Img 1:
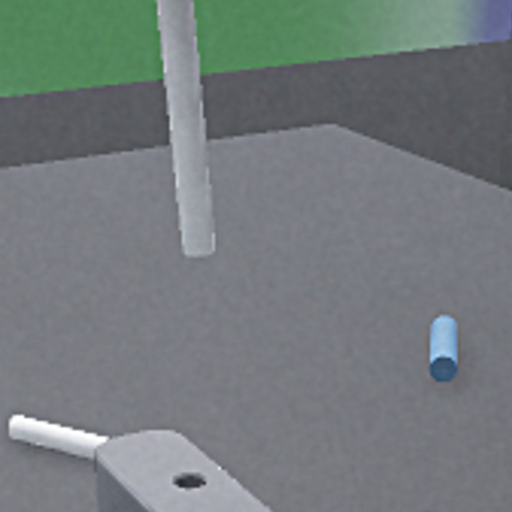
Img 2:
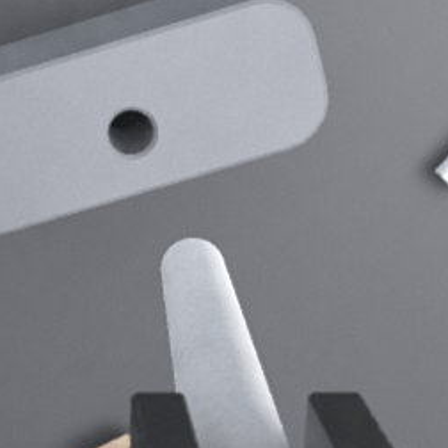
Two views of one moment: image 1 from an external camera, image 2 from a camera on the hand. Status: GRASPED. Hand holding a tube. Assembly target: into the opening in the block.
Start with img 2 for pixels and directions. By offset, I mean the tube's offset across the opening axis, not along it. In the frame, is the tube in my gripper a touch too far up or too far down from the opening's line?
down
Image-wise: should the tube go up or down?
Up
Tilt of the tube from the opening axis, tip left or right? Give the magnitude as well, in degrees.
4.2° right
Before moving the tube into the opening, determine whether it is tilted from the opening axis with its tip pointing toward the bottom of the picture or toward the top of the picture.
Down
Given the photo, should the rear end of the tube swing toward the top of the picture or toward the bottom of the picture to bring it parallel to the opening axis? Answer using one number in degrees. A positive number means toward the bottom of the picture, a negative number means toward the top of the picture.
+4.8
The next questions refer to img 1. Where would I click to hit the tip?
(199, 250)
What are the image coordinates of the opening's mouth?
(190, 480)
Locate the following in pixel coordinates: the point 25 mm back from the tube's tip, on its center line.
(191, 165)
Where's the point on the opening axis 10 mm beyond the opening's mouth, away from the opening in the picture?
(189, 451)
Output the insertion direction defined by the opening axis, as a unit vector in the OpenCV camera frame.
[0.00, 0.86, 0.51]
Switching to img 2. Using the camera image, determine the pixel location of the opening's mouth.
(131, 133)
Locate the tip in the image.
(192, 268)
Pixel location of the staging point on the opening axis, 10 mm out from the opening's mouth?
(135, 143)
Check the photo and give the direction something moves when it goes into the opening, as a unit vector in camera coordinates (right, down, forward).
[-0.03, -0.28, 0.96]
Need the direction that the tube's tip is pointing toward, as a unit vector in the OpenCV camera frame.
[0.05, -0.19, 0.98]
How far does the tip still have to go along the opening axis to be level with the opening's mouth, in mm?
71.8 mm
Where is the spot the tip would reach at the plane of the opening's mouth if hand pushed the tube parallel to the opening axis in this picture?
(148, 157)
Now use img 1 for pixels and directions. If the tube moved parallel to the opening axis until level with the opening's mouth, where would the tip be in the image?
(204, 473)
